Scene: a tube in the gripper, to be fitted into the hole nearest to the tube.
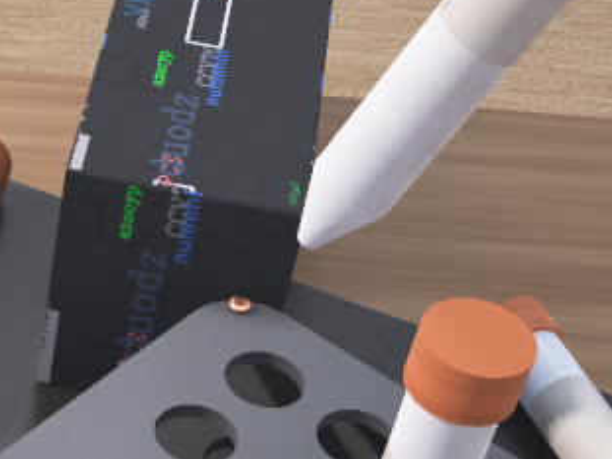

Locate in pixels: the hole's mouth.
(264, 379)
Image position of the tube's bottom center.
(306, 241)
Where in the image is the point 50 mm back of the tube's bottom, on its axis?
(483, 25)
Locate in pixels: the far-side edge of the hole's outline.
(271, 353)
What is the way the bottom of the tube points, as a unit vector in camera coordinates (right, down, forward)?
[-0.45, 0.60, 0.66]
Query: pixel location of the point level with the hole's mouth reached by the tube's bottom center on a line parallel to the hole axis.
(265, 389)
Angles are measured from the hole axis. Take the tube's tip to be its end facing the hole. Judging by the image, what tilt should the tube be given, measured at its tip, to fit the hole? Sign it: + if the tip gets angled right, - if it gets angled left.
21°
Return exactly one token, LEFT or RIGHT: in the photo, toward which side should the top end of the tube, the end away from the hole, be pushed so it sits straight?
LEFT
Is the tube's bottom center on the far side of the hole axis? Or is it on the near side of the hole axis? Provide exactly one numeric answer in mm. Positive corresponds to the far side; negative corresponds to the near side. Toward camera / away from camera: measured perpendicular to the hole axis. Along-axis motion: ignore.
-2.8
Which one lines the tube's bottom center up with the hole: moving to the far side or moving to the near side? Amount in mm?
Far side, 2.8 mm
